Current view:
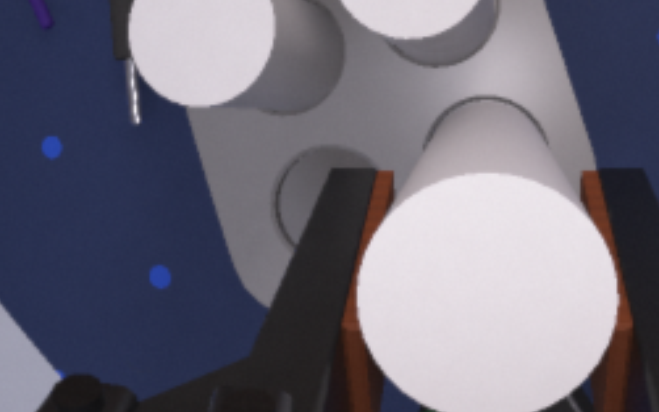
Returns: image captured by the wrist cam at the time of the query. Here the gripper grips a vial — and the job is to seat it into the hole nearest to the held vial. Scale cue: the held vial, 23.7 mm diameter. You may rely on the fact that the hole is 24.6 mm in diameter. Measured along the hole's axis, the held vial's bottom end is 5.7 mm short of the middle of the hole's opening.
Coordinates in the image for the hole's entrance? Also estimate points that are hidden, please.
(486, 159)
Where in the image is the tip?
(487, 162)
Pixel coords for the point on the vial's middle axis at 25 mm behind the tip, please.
(487, 180)
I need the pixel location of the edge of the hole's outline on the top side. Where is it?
(486, 99)
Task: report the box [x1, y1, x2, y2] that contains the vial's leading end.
[433, 108, 541, 214]
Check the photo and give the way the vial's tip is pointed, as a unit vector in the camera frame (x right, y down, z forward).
[0.00, 0.02, 1.00]
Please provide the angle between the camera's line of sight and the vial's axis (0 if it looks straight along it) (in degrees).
7
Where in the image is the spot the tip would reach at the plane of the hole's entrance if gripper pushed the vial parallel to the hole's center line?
(487, 160)
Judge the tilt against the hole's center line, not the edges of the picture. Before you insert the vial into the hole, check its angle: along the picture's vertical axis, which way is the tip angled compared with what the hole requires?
Up
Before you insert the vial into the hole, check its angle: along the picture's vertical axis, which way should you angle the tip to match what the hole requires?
Down
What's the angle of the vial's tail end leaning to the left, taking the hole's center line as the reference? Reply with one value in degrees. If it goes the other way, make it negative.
-1
